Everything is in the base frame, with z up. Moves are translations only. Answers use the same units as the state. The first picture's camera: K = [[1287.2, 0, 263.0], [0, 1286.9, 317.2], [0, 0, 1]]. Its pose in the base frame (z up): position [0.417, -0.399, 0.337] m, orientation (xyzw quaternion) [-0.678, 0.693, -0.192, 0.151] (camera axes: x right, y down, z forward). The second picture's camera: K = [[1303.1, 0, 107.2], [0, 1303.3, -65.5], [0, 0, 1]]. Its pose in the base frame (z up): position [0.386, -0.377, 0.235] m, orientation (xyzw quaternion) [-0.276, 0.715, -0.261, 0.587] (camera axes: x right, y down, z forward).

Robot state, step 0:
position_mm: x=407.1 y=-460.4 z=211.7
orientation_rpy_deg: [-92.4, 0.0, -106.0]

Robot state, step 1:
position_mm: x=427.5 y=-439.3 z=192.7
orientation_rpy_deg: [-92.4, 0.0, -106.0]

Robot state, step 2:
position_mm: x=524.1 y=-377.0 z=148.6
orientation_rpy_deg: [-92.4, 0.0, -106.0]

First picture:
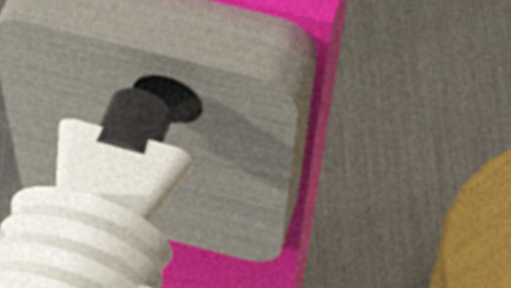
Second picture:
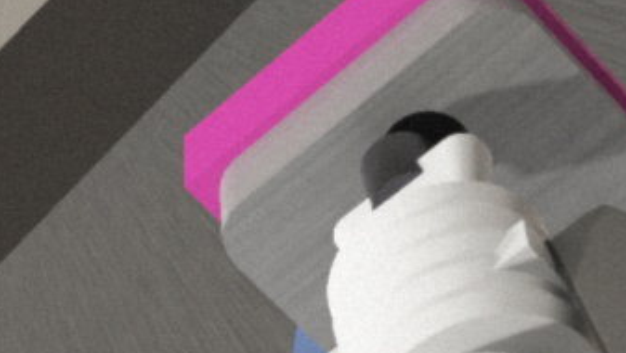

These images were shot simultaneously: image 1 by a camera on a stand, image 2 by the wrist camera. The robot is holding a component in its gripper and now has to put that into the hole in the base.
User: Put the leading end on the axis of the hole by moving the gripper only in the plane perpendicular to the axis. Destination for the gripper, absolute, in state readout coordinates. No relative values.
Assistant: x=523.3 y=-379.7 z=144.8
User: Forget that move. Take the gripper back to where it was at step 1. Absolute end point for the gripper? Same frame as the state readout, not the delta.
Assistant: x=427.5 y=-439.3 z=192.7
